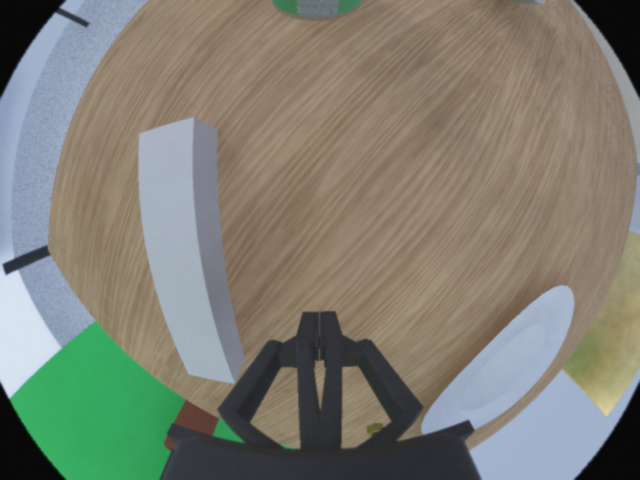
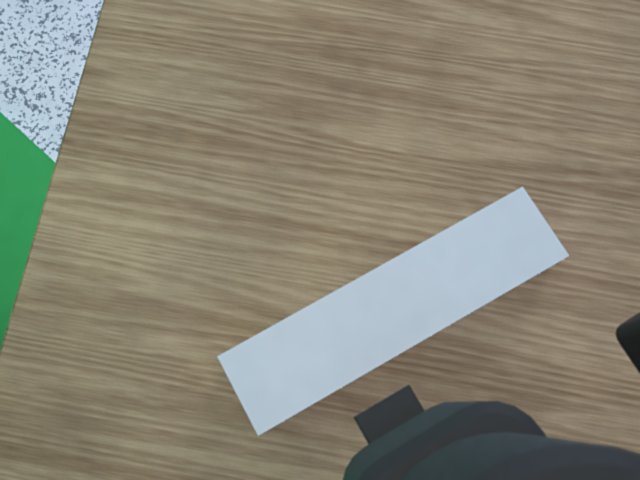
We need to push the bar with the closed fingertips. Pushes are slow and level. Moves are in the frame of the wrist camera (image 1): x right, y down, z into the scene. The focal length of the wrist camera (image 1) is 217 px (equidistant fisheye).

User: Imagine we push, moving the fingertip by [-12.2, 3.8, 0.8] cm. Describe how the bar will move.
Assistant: It slides, and turns clockwise by about 40° (seen from above).

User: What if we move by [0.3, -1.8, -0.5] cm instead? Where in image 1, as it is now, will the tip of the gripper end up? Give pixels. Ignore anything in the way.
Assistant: [324, 293]
